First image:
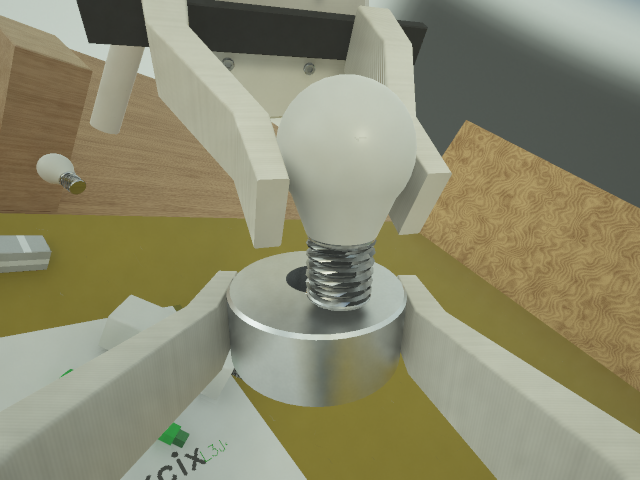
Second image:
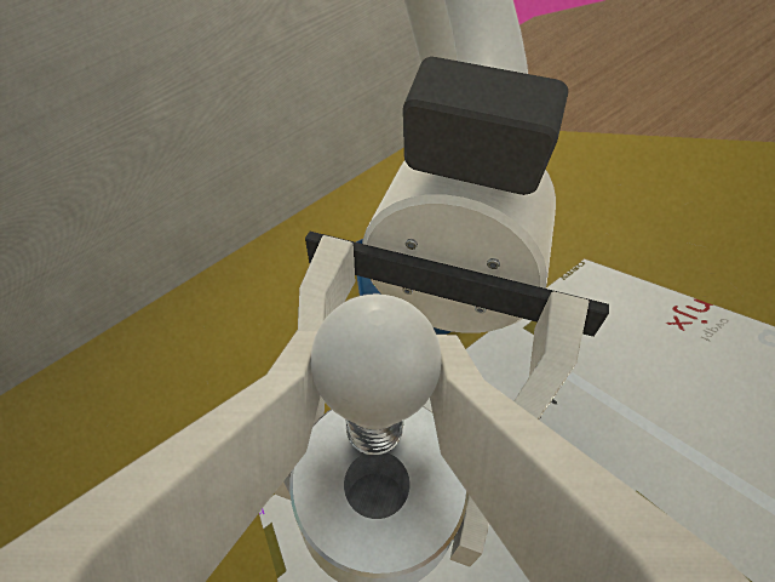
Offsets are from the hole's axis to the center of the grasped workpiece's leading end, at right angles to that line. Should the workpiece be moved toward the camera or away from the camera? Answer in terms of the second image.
toward the camera
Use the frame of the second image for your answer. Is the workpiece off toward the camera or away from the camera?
away from the camera
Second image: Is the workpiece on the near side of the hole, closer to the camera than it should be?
No
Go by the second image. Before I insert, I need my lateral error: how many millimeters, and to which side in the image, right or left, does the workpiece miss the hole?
1 mm, left
